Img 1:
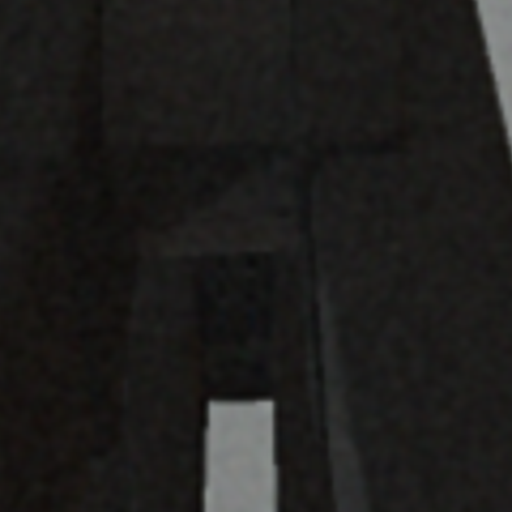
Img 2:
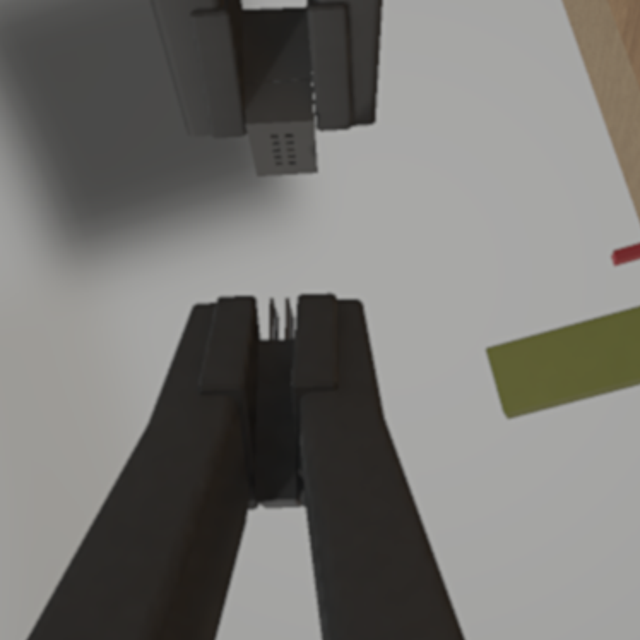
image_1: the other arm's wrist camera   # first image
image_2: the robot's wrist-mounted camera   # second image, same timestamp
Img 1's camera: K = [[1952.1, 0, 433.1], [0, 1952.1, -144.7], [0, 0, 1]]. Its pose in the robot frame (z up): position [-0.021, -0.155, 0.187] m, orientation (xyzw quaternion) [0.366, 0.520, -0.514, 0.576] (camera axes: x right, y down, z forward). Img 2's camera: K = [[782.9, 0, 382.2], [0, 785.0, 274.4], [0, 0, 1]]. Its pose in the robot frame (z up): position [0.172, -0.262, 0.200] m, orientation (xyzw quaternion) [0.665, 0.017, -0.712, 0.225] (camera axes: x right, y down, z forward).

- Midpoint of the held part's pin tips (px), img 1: (235, 244)
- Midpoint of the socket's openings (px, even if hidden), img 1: (227, 121)
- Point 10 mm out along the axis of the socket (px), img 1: (237, 163)
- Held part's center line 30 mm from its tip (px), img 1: (240, 329)
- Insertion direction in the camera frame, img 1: [0.02, -0.45, -0.89]
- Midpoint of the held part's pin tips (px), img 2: (282, 308)
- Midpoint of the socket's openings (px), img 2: (284, 150)
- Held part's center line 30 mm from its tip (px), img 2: (279, 492)
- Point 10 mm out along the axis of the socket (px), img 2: (286, 200)
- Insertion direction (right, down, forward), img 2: [-0.09, -0.94, 0.34]
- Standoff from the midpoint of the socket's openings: 30.3 mm
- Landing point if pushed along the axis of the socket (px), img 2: (275, 149)
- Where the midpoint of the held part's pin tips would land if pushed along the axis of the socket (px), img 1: (205, 131)

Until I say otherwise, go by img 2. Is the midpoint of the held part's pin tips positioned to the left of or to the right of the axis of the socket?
Left

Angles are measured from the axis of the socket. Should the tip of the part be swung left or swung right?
It should be swung left.

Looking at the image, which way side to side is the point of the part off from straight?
Right

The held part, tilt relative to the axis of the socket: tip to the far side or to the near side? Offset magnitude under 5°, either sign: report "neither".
neither

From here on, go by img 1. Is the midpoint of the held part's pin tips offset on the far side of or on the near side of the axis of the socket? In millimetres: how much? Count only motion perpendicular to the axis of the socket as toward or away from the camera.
Near side, 0.3 mm
